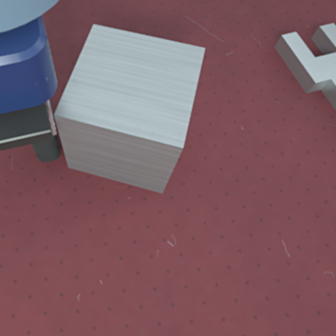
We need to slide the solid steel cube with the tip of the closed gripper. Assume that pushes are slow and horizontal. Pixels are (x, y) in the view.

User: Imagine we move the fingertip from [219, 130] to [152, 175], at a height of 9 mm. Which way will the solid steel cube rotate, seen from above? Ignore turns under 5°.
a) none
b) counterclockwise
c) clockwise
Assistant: c

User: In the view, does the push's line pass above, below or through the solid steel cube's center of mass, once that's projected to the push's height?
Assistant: Below it

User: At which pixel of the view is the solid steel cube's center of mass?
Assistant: [129, 113]

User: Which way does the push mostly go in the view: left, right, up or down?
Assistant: left
